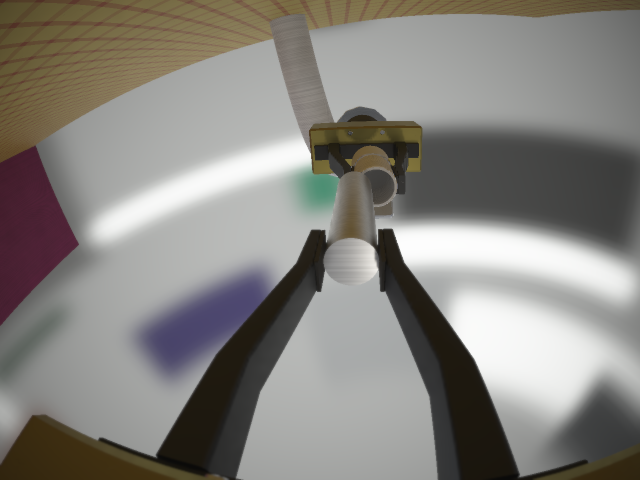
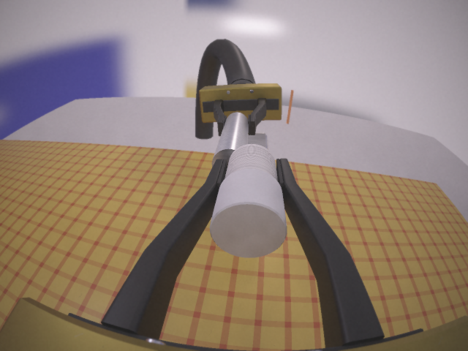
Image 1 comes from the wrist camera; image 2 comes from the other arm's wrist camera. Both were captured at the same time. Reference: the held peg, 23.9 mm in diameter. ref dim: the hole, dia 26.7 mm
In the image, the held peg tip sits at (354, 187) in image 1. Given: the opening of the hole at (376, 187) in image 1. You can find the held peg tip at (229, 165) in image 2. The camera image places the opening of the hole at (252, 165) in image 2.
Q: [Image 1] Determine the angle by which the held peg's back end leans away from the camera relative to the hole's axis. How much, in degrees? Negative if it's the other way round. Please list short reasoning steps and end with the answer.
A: Tip at (354, 187)
50 mm back along its center line: (353, 216)
If it were straight, that would be at (355, 217)
The difference has a component of 1.4 px closer to the camera
At about 1.62 px/mm, that's 1.4 / 1.62 = 0.9 mm
Its back end leans asin(0.9 / 50) = 1° that way, so its tip points farther from the camera
Answer: -1
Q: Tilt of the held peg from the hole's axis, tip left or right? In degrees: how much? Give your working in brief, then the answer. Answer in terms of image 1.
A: Tip at (354, 187)
50 mm back along its center line: (353, 216)
If it were straight, that would be at (355, 217)
The difference has a component of 2.2 px left
At about 1.77 px/mm, that's 2.2 / 1.77 = 1.2 mm
Its back end leans asin(1.2 / 50) = 1° that way, so its tip points right
Answer: right, 1 deg
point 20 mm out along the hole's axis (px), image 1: (378, 197)
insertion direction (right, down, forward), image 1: [0.09, -0.50, 0.86]
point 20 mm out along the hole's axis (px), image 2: (252, 152)
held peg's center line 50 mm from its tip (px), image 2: (234, 139)
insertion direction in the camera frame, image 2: [-0.10, 0.52, -0.85]
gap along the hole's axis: 2.3 mm
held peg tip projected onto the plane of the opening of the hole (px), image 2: (228, 166)
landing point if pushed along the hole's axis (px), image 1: (354, 186)
